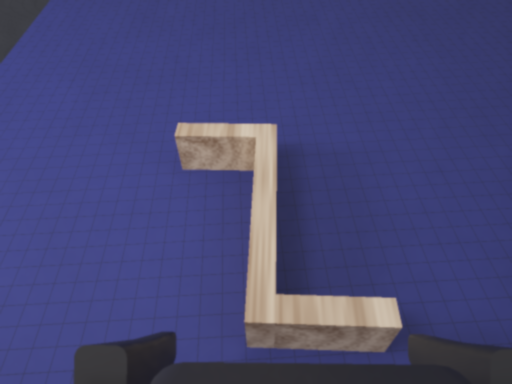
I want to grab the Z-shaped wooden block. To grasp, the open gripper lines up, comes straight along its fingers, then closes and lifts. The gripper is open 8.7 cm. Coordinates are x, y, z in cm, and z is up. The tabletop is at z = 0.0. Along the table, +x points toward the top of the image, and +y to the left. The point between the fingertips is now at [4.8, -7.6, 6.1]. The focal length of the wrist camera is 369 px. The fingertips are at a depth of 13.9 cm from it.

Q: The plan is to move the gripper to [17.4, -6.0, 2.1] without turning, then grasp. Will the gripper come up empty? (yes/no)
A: no

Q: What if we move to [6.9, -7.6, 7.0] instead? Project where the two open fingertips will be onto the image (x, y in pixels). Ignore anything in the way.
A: [179, 282] and [400, 283]
